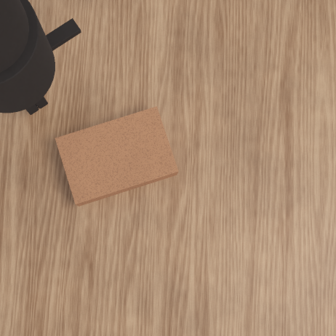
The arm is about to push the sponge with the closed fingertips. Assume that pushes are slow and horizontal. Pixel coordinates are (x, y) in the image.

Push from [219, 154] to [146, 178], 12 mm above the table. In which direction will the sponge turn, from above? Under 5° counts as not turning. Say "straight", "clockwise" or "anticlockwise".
clockwise
